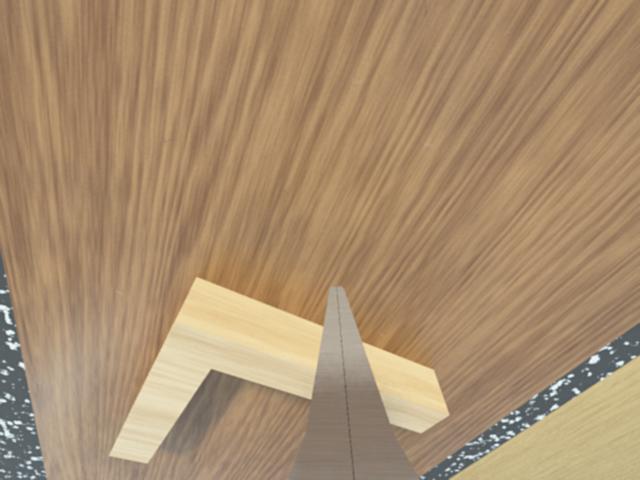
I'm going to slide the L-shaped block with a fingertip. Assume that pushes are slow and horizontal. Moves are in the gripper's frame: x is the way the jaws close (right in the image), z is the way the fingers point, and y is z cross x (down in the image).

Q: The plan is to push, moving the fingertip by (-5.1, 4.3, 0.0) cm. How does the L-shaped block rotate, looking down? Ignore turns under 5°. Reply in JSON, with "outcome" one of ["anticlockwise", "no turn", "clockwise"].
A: {"outcome": "anticlockwise"}
